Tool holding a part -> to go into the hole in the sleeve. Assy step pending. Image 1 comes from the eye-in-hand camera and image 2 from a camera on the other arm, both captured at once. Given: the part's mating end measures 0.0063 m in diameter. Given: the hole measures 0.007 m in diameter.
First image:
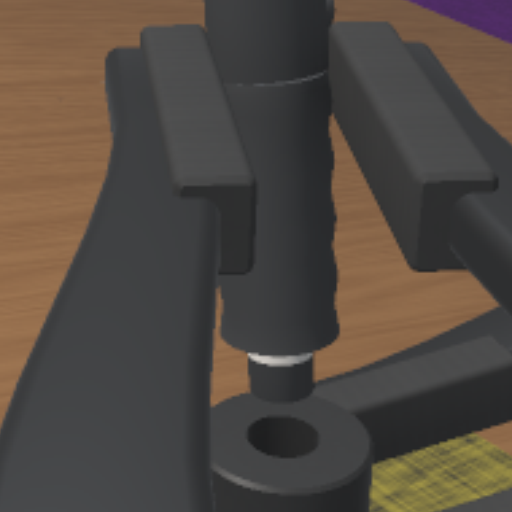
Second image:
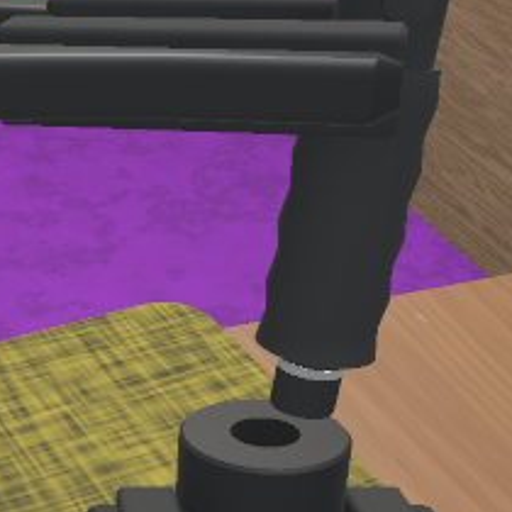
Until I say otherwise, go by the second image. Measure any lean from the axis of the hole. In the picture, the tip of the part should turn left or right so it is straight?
right

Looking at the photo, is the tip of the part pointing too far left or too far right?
It's pointing too far left.

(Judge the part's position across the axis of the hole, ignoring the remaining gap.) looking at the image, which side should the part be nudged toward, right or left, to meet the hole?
left

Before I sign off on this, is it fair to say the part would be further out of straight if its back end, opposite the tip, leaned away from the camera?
Yes

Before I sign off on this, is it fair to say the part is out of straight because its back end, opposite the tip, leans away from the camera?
Yes
